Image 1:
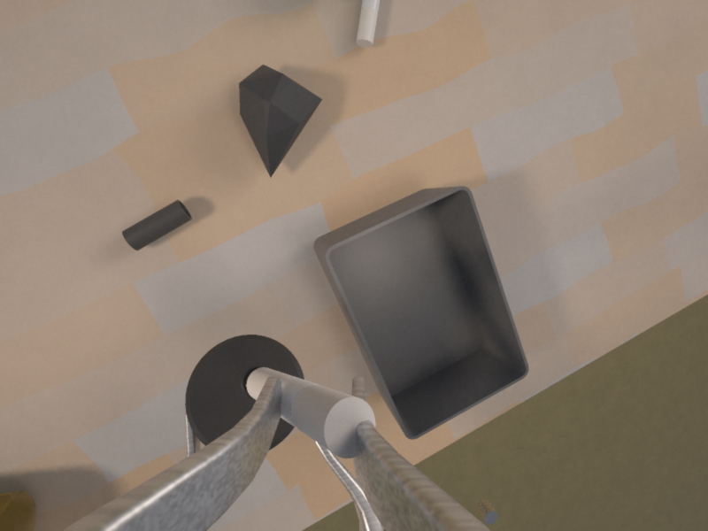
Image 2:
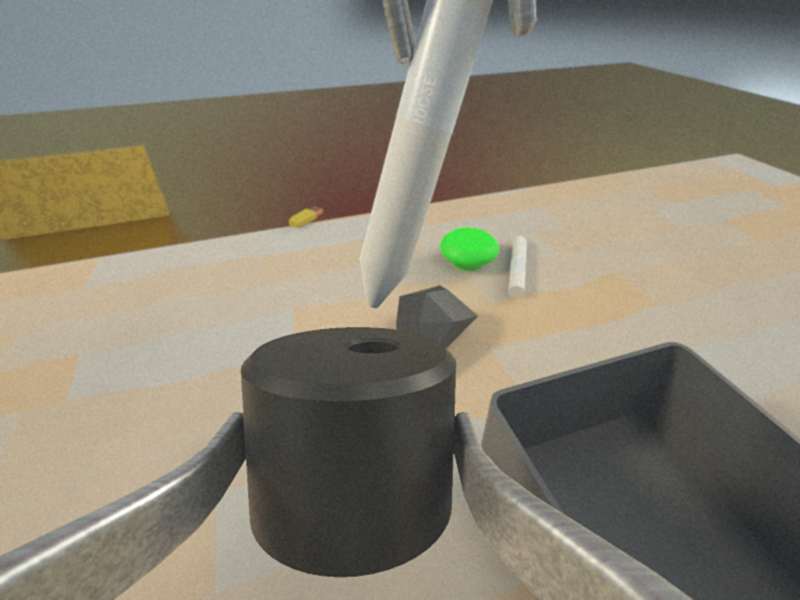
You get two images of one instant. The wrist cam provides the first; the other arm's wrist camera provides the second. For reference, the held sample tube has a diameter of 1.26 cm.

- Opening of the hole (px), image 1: (257, 381)
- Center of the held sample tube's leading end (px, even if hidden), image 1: (255, 380)
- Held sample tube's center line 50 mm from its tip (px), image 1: (293, 398)
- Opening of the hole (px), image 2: (372, 345)
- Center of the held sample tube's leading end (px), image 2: (372, 305)
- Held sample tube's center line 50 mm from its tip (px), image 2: (431, 99)
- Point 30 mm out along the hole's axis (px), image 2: (372, 228)
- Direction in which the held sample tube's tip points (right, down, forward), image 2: [-0.27, 0.89, 0.36]
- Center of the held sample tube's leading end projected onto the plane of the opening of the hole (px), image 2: (372, 345)
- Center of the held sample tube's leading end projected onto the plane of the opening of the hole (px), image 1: (257, 381)

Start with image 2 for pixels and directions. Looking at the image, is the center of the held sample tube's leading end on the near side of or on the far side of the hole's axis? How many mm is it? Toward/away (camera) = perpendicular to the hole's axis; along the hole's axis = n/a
0.0 mm

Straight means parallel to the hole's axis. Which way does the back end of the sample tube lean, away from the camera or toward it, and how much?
Toward the camera, 13.2 degrees.

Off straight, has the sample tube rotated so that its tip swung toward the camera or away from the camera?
Away from the camera

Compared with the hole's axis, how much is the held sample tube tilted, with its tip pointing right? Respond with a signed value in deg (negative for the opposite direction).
-14.9

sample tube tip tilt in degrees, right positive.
-14.9
